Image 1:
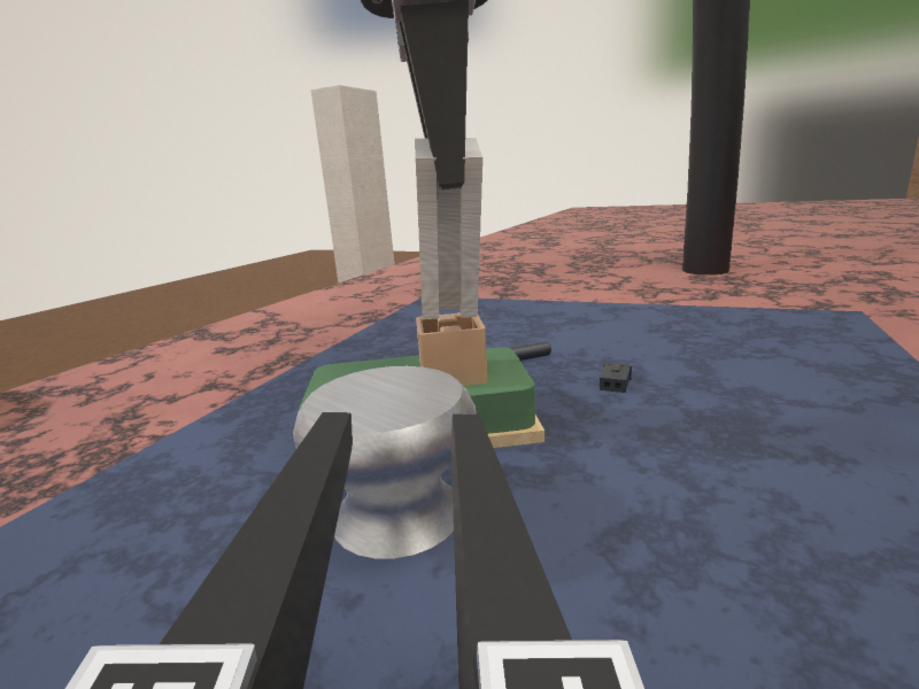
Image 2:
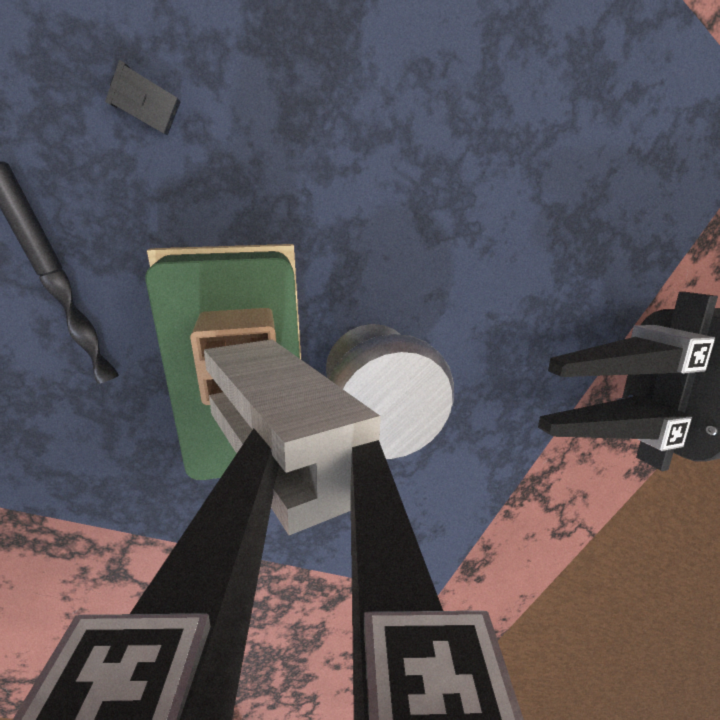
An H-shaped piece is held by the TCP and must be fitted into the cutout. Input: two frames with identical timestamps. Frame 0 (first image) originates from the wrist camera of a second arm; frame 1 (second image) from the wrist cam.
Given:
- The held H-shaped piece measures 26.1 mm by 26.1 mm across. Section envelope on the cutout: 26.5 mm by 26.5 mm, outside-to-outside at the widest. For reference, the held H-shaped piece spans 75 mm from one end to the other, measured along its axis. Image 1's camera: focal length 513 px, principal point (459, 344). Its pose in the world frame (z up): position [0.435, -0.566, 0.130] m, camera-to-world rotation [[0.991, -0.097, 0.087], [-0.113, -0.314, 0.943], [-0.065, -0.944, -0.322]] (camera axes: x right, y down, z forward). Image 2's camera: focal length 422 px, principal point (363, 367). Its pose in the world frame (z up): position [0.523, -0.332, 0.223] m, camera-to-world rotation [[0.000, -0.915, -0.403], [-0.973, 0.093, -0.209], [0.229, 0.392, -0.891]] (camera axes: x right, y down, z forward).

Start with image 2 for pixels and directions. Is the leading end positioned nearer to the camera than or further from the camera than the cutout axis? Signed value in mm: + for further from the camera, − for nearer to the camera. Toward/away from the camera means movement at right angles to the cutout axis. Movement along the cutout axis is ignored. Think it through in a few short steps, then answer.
Image 2: leading end at (242, 376), cutout at (237, 366)
Image 1: leading end at (448, 302), cutout at (448, 322)
Let g be the gap along the axis, d the offset away from image 2's camera, and s the offset to the right in image 2
s ≈ 2.0 mm
In image 2 it looks 3.6 mm out along the axis: 0.39 g + 0.92 d - 0.01 s = 3.6
In image 1 it looks 9.6 mm out along the axis: 0.96 g + 0.03 d - 0.28 s = 9.6
Solving: g = 10.6 mm, d = -0.6 mm
=> -0.6
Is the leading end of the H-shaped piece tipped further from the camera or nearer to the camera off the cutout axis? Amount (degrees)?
5 degrees further
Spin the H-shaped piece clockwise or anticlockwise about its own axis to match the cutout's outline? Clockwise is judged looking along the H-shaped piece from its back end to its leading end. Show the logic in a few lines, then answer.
Across its leading end, its midline runs from (207, 382) to (274, 370)
Matched to the cutout, that would run from (207, 384) to (274, 369)
So it's rolled about 2° clockwise
=> anticlockwise
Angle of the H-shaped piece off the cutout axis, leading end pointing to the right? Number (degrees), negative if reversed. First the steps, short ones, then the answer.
Leading end at (242, 376)
50 mm back along its center line: (294, 431)
If it were straight, that would be at (237, 448)
The difference has a component of 56.0 px to the right
At about 3.52 px/mm, that's 56.0 / 3.52 = 15.9 mm
Its back end leans asin(15.9 / 50) = 19° that way, so its leading end points to the left
=> -19
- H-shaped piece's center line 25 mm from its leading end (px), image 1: (448, 257)
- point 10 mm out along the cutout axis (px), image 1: (447, 303)
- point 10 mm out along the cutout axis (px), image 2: (236, 376)
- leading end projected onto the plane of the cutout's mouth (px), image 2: (242, 365)
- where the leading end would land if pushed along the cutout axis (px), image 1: (449, 323)
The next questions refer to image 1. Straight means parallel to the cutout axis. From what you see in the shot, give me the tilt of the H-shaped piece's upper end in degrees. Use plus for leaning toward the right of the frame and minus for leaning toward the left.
3°
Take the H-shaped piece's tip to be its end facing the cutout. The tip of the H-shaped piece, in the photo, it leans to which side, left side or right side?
left
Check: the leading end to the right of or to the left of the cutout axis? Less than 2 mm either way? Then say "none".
none
